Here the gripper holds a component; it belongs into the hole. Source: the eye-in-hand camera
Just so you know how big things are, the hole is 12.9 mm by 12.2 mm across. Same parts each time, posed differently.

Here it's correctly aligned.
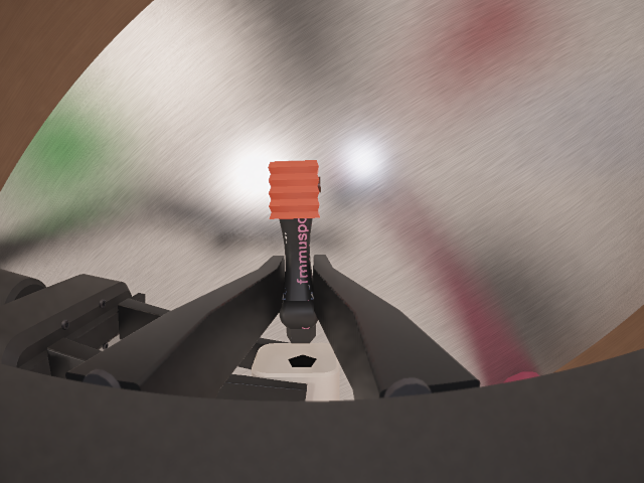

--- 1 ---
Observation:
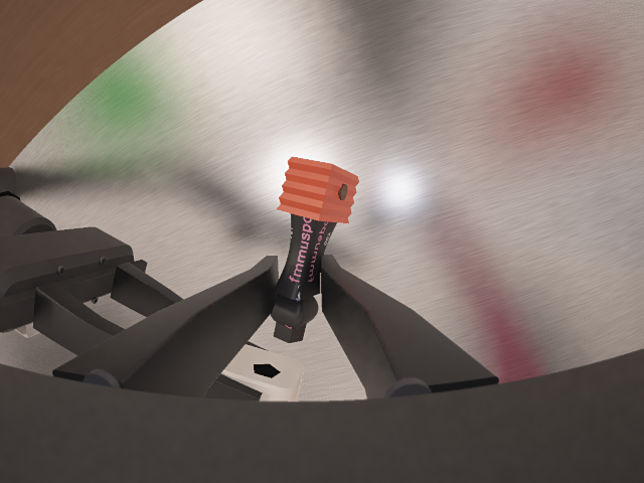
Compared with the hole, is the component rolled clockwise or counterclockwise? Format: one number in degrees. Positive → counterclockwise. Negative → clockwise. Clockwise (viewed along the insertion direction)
-19
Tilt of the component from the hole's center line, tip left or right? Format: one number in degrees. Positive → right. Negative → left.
0
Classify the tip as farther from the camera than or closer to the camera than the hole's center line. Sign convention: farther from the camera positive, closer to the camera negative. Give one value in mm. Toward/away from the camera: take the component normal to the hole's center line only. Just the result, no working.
-0.6
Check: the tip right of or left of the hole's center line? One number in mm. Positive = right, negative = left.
5.8
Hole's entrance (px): (266, 370)

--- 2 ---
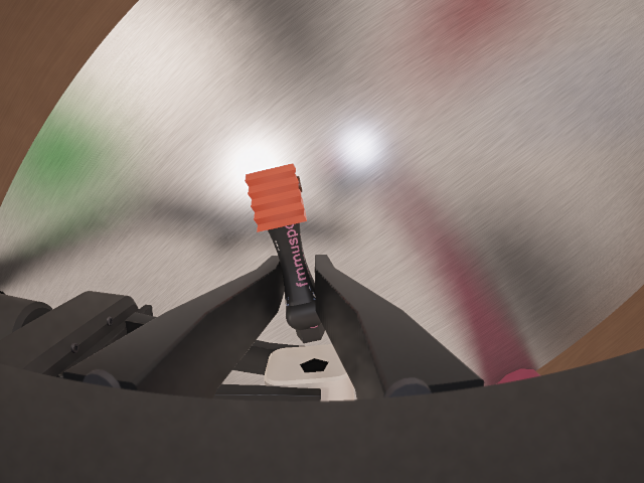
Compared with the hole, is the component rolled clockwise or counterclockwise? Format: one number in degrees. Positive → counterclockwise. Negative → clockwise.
3
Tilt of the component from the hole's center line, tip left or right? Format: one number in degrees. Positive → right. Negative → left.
7
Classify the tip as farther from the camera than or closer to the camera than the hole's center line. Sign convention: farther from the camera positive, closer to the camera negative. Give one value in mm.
4.0
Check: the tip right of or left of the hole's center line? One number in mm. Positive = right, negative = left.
0.5
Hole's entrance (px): (314, 365)

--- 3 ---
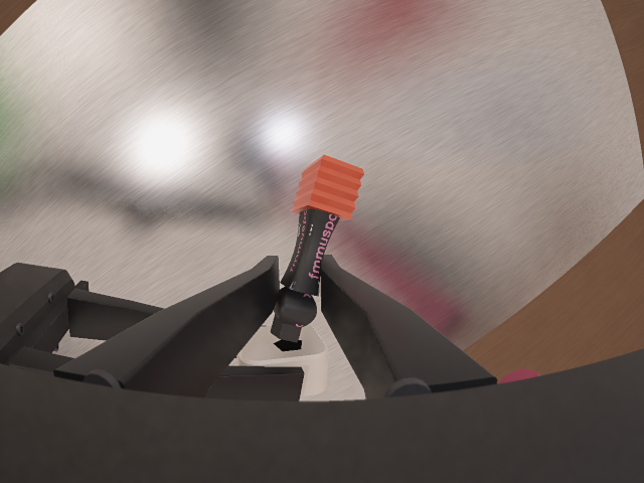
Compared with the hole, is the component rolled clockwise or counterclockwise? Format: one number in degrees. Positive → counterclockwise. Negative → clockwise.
-3
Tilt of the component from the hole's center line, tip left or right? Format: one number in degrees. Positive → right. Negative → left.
-15
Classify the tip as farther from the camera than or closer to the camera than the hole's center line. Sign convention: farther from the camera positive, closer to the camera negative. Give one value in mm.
-4.7
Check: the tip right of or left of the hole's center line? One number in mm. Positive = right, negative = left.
-1.4
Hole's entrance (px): (288, 344)

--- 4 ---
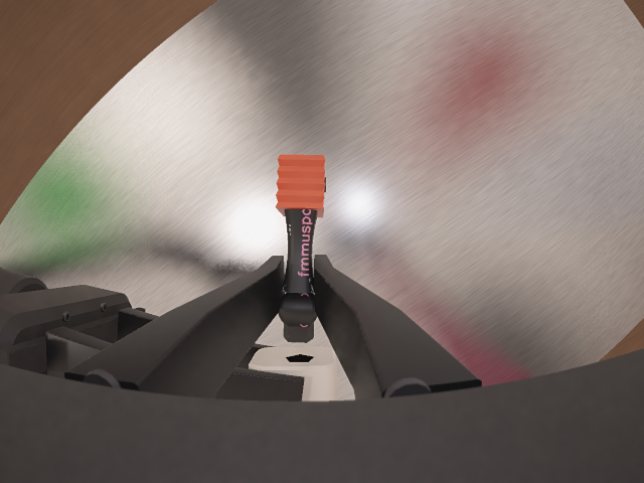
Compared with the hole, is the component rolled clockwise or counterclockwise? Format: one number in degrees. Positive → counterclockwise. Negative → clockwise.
-1
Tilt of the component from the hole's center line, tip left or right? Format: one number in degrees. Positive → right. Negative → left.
-3
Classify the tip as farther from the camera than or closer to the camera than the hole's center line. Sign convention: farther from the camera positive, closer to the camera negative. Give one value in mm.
-7.3
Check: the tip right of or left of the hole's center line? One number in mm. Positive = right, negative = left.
-0.3
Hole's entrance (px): (299, 358)

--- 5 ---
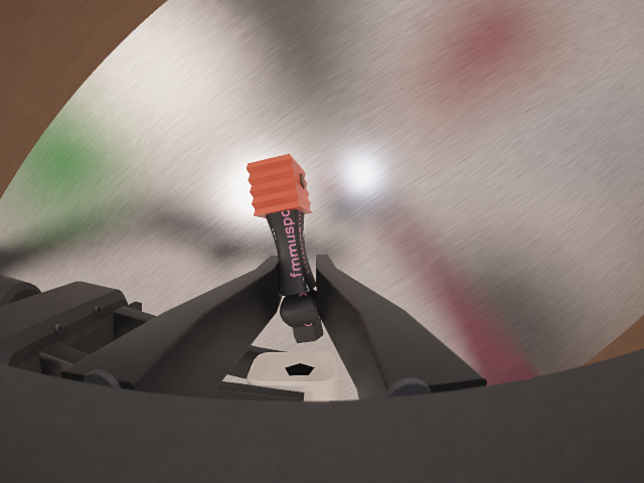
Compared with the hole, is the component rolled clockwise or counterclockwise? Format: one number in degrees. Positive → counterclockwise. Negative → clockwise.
-7
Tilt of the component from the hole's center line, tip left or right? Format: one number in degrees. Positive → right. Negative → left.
8
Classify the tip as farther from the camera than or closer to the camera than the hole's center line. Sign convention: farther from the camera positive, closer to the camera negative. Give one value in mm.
0.3
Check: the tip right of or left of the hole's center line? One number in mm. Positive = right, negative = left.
4.1
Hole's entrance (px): (299, 369)

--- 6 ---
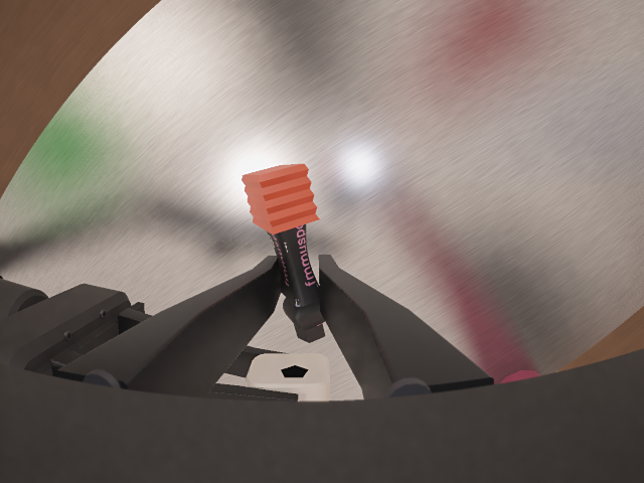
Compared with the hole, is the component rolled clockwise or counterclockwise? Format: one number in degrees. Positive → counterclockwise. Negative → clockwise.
23
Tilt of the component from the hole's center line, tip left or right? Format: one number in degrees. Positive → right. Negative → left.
12
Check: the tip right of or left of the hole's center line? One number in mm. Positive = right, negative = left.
8.7
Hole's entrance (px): (294, 371)

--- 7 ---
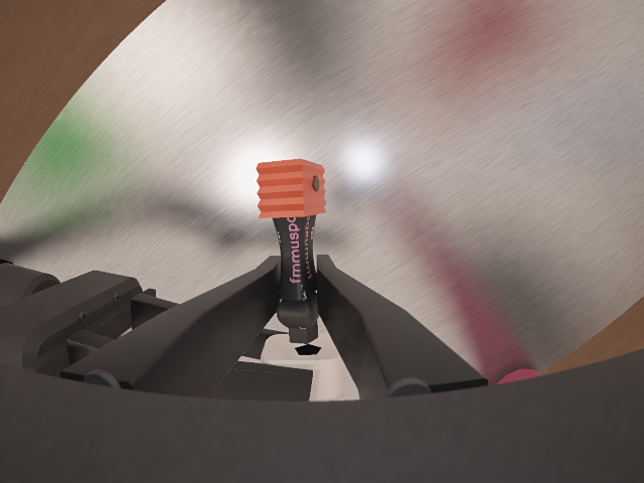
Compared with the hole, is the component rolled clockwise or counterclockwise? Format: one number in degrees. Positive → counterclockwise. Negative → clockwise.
-16
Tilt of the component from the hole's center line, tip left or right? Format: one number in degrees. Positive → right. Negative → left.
1
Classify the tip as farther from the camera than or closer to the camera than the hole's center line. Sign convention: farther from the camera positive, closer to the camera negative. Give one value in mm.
-12.2
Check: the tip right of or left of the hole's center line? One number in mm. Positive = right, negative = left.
-2.2
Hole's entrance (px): (308, 349)
